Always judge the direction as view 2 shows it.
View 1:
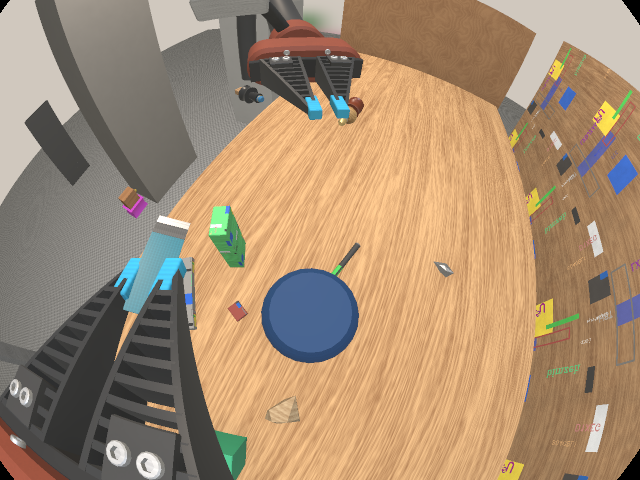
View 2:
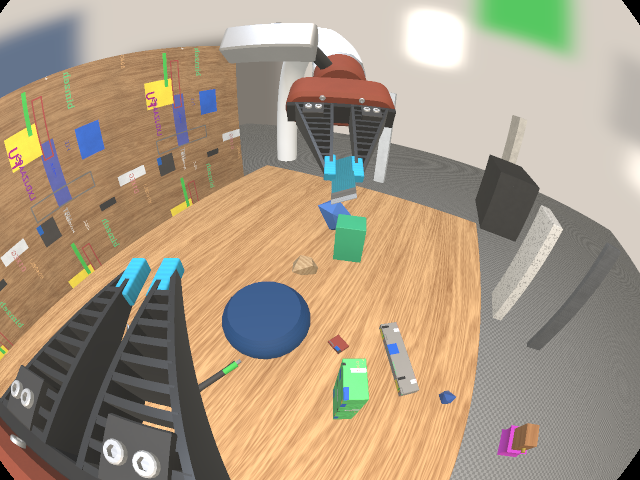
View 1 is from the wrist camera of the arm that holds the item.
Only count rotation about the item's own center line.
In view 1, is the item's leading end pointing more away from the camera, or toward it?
away
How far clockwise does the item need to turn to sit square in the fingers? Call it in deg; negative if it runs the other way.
23
